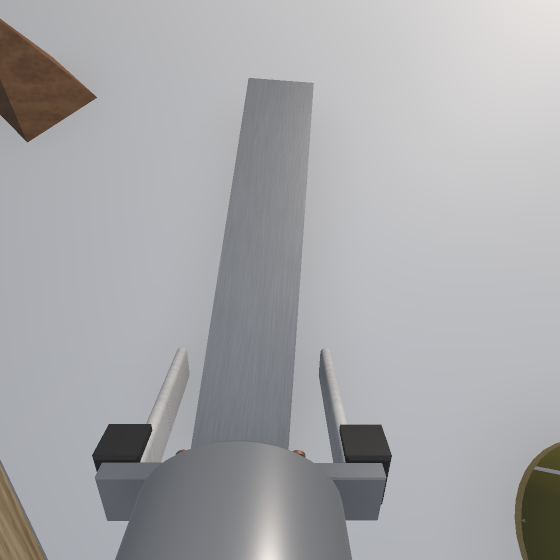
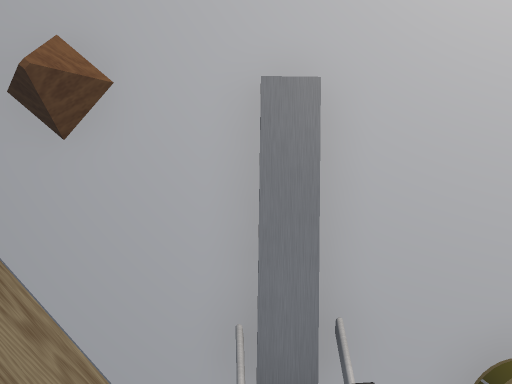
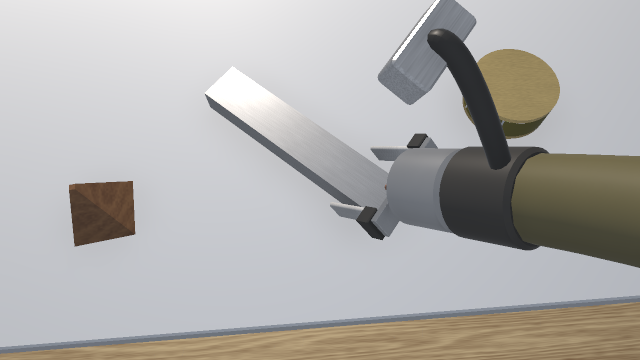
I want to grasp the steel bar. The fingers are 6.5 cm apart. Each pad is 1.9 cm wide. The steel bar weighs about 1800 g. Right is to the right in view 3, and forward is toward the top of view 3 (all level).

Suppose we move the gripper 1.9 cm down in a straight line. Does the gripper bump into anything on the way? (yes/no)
yes
